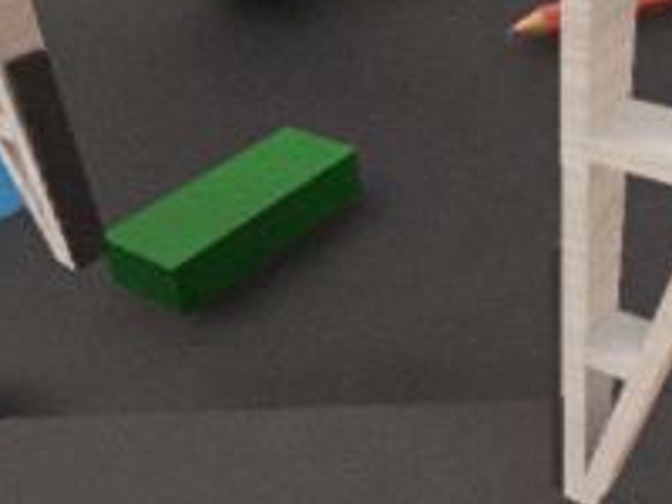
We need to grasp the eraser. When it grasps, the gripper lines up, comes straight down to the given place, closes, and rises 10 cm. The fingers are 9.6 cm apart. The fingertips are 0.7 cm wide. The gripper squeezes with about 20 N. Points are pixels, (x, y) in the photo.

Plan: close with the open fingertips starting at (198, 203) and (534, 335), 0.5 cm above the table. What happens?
It's held firmly, and lifts cleanly.
